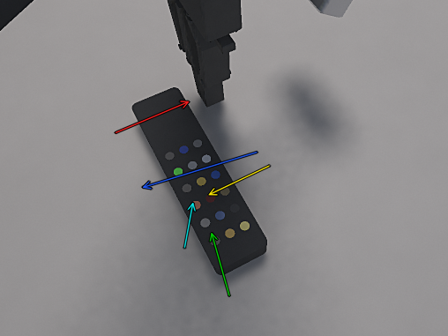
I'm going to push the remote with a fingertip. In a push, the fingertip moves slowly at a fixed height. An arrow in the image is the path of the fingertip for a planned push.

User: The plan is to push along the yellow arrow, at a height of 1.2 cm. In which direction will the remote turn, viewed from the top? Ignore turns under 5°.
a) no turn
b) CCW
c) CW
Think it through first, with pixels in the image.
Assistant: The push goes from (269, 165) to (209, 194).
In the image, it goes mostly left.
The center of mass is at (196, 174).
The push's line passes below the center of mass.
Pushing left, below the center of mass, turns it clockwise.
Answer: c
